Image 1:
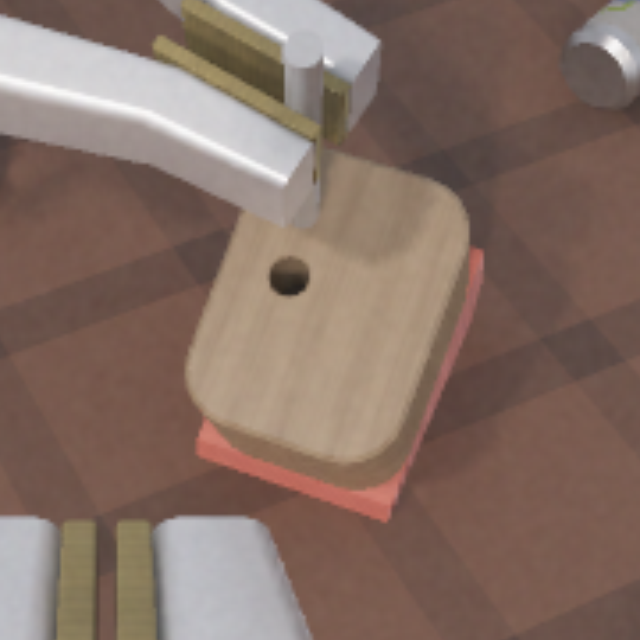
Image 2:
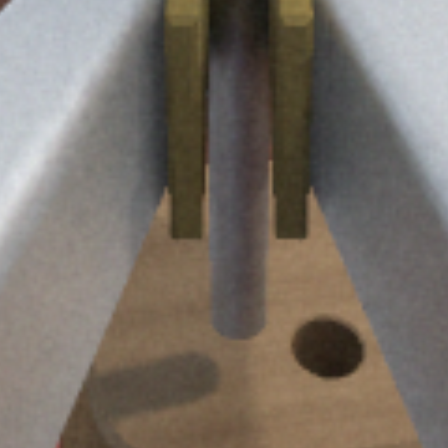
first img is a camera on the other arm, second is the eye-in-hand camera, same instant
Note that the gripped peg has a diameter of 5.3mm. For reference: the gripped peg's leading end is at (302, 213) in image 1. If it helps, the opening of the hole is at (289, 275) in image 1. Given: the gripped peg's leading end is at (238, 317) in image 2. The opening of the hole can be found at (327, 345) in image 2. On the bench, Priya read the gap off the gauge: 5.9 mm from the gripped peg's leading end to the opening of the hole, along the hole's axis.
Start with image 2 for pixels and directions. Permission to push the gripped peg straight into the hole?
Not yet. Swing the gripped peg's rear end 5.3° to the right and 2.5° toward the viewer, pivoting on its leading end. Move the gripped peg 9 mm to the right and 4 mm away from the viewer. Then guide it straight in.
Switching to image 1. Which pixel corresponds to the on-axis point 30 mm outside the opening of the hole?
(269, 224)
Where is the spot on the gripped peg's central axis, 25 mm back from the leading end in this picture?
(303, 157)
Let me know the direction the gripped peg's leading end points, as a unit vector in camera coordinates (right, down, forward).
[0.12, 0.20, 0.97]
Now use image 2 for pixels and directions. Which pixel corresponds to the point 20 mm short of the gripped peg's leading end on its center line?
(238, 146)
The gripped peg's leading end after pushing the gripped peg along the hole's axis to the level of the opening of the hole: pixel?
(233, 361)
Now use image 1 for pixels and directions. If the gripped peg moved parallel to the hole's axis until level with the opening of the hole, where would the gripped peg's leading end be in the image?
(305, 223)
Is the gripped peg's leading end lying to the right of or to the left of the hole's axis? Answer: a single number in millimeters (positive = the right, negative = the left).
6
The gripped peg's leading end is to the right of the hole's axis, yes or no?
Yes
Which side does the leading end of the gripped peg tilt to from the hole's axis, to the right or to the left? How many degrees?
Left, 5.8°
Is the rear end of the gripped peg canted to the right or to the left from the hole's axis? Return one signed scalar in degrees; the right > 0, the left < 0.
5.8
